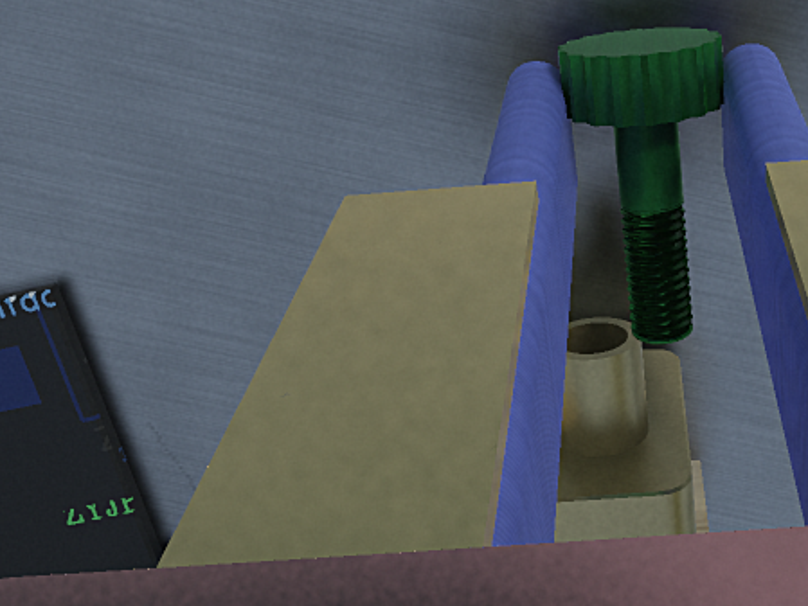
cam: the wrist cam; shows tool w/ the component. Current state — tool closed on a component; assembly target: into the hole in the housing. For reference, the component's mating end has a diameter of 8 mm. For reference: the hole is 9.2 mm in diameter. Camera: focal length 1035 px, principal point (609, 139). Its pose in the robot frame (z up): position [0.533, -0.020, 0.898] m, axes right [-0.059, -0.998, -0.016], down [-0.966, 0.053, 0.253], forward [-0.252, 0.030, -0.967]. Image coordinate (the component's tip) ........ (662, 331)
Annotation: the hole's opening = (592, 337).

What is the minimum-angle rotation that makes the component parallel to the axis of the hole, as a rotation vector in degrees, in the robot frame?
[0, 0, 0]

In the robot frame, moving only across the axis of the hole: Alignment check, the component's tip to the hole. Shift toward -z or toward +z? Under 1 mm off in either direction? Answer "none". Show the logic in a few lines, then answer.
Move to the right ≈ -8.9 mm, along [0.03, -1.00, -0.04]
Move further from the camera ≈ 3.0 mm, along [0.00, 0.04, -1.00]
z: -8.9 × -0.04 + 3.0 × -1.0 = -2.6 mm
Answer: -z

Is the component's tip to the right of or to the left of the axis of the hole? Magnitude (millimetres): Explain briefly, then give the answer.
Tip at (662, 331), hole at (592, 337)
Gap along the axis ≈ 1.5 mm
Pushed straight in, it lands at (663, 342)
Its miss has a component of 69.8 px to the right
Scale that way ≈ 7.84 px/mm
Offset = 69.8 / 7.84 = 8.9 mm
Answer: Right, 8.9 mm

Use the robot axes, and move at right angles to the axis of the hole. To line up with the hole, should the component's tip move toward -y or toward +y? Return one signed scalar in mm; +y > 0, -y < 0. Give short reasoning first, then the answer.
Move to the right ≈ -8.9 mm, along [0.03, -1.00, -0.04]
Move further from the camera ≈ 3.0 mm, along [0.00, 0.04, -1.00]
y: -8.9 × -1.0 + 3.0 × 0.04 = 9.0 mm
Answer: +9.0

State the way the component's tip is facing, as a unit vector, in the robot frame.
[-1.00, -0.03, 0.00]

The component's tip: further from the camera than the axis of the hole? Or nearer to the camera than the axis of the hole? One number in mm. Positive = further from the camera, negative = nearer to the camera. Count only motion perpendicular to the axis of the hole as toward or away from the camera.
-3.0

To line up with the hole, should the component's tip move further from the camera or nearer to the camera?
Further

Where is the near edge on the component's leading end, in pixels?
(664, 344)

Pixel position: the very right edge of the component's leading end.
(692, 328)

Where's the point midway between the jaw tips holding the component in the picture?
(646, 124)

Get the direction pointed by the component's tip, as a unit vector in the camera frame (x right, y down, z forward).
[0.09, 0.96, 0.25]

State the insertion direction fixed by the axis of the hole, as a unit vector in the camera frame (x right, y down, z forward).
[0.09, 0.96, 0.25]

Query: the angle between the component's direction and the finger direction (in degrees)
100°

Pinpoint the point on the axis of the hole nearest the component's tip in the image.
(591, 327)

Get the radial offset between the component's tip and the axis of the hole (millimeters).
9.4 mm
